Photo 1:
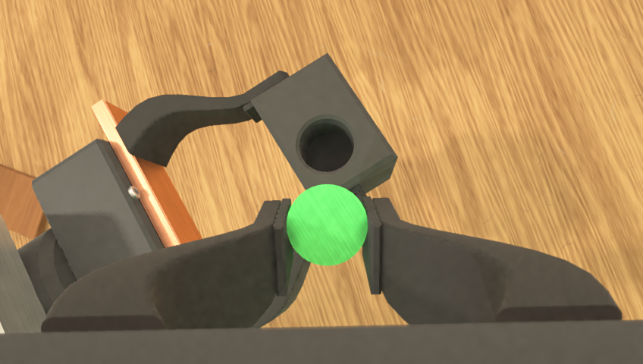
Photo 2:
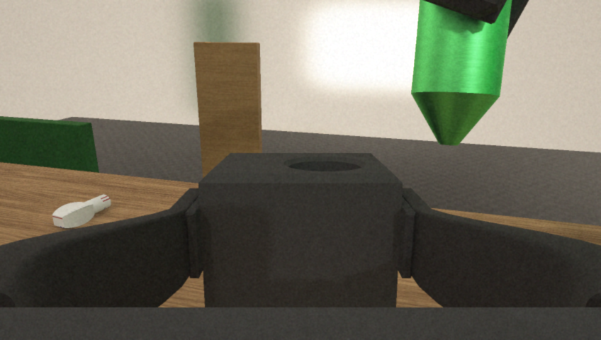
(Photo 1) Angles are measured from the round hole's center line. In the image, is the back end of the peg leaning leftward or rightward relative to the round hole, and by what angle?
Rightward, 5°
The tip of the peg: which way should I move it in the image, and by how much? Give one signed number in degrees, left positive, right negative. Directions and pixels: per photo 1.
-5°
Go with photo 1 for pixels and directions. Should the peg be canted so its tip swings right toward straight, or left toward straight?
Right
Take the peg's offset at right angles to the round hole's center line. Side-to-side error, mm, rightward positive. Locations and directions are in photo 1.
1 mm
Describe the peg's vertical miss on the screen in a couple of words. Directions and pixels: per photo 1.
Too far down
